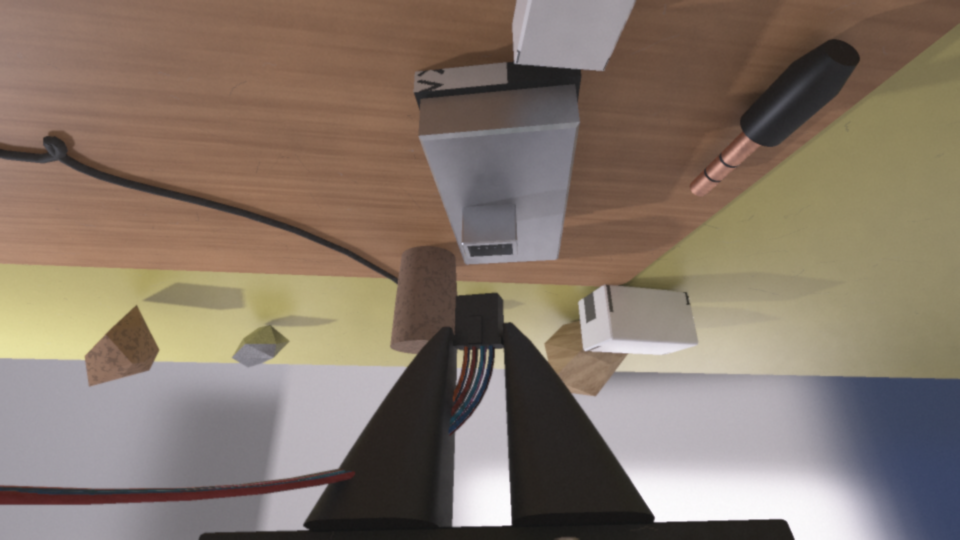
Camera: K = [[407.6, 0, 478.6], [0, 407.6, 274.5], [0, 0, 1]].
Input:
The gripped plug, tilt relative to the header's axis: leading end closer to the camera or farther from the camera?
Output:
closer
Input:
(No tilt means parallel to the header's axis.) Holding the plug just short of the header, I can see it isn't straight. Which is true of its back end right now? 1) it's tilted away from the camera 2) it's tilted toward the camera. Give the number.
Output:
1
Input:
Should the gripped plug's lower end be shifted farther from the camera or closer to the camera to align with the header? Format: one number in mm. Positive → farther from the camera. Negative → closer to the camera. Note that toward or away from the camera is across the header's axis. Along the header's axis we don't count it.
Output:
-5.8
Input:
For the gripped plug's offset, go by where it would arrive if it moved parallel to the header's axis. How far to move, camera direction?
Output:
5.8 mm toward the camera.
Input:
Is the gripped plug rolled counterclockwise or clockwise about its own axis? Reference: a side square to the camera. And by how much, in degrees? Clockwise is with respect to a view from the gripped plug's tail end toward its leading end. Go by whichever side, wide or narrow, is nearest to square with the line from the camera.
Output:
16° counterclockwise
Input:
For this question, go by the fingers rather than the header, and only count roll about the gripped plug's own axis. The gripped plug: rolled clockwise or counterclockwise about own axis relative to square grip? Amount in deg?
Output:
9° counterclockwise
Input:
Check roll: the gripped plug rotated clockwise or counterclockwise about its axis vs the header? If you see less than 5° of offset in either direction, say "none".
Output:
counterclockwise
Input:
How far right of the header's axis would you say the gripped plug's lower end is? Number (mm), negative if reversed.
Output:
-3.5
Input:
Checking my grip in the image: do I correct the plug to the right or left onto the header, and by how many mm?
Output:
Right, 3.5 mm
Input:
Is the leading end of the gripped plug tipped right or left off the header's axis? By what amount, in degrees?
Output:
1° right
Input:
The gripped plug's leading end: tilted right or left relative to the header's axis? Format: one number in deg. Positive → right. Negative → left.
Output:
+1
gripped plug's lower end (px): (479, 297)
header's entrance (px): (490, 250)
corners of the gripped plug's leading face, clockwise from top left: (455, 295), (497, 291), (503, 298), (463, 301)
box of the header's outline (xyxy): [467, 243, 513, 256]
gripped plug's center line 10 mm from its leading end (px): (479, 329)
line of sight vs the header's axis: 65°
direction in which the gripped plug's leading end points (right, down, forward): [0.01, -0.94, 0.34]
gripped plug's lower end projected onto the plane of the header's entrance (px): (479, 258)
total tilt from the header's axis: 2°
